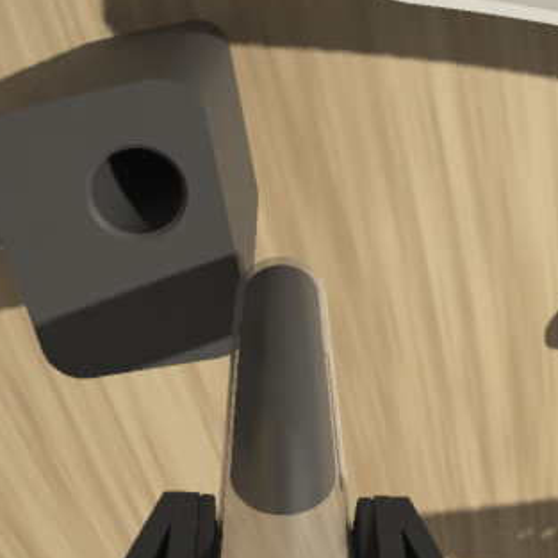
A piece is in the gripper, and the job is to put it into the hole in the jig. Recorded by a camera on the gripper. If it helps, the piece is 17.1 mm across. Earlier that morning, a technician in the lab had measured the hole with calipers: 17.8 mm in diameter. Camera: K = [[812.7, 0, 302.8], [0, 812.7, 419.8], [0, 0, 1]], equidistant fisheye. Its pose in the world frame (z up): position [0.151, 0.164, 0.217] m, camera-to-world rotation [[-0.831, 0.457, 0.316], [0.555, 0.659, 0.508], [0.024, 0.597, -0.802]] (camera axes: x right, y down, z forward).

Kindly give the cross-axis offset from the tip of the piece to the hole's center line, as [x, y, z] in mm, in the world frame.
[12.0, -30.9, 0.0]
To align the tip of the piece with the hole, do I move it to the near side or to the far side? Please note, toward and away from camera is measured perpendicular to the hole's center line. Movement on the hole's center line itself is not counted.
Near side
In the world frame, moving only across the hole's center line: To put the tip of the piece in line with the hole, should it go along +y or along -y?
-y
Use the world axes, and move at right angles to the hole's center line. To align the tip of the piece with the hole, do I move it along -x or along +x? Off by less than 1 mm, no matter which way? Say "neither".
+x
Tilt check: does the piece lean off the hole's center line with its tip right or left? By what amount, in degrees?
0°
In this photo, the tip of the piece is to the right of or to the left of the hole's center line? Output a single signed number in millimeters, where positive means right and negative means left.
+30.7
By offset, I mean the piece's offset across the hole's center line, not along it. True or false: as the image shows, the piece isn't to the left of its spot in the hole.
True
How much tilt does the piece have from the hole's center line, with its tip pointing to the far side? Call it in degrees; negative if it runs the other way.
0
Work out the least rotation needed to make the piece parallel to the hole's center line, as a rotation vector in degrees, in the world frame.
[0, 0, 0]
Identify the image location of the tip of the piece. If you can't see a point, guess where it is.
(280, 294)
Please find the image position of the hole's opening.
(135, 193)
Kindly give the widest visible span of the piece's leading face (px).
81 px
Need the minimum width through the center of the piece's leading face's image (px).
71 px
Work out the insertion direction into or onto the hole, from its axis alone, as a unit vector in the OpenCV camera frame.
[-0.02, -0.60, 0.80]
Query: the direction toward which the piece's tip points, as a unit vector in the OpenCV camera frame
[-0.03, -0.60, 0.80]
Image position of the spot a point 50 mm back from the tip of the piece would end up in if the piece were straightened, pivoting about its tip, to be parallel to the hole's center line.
(281, 462)
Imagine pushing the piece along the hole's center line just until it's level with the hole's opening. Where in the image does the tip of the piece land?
(280, 279)
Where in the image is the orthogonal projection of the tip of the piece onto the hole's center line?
(130, 206)
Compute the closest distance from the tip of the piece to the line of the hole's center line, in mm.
33.1 mm
